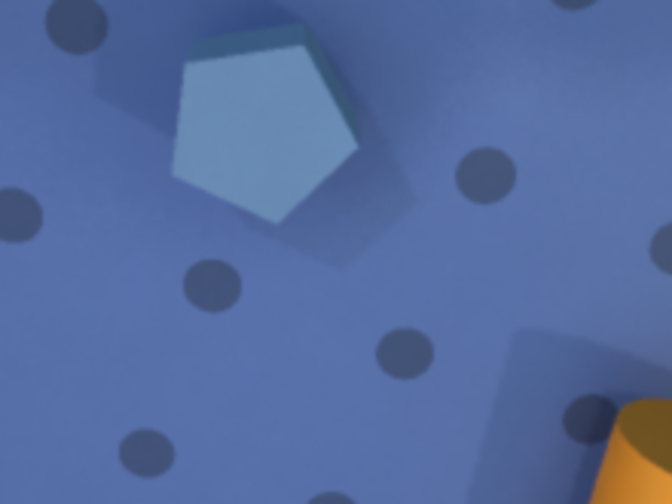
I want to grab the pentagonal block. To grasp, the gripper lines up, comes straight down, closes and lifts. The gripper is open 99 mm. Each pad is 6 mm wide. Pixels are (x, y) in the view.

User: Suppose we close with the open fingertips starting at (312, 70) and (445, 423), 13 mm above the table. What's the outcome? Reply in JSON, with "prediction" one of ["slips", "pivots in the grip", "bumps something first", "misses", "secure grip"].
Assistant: {"prediction": "bumps something first"}
